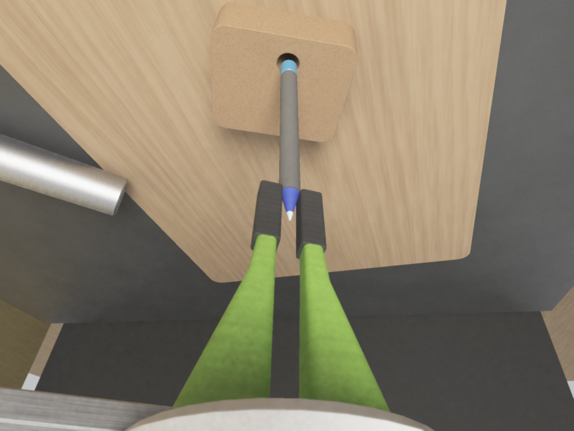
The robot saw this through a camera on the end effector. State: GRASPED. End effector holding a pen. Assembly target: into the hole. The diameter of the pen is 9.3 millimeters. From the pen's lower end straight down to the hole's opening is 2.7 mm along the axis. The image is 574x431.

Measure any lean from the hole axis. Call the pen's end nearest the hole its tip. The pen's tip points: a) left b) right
a
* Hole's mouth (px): (287, 64)
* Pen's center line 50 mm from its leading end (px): (289, 122)
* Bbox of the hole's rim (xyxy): [276, 53, 299, 74]
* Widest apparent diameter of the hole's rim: 22 px
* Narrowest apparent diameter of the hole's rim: 21 px
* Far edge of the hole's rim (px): (287, 74)
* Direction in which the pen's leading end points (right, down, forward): [0.00, -0.80, 0.60]
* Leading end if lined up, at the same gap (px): (287, 66)
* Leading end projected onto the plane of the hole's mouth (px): (288, 63)
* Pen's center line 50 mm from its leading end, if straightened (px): (283, 121)
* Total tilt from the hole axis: 3 deg
